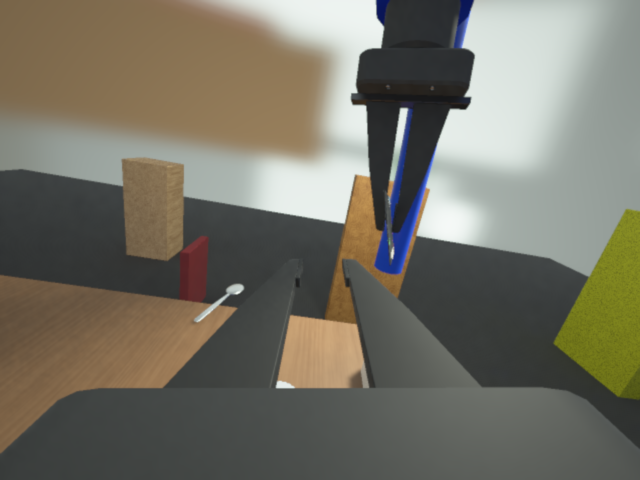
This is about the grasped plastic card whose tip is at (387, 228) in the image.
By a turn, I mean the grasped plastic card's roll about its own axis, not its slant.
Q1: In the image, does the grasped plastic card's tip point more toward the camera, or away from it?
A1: toward
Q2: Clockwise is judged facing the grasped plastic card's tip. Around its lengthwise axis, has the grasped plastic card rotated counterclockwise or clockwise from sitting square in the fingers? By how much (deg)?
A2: 13.0° counterclockwise
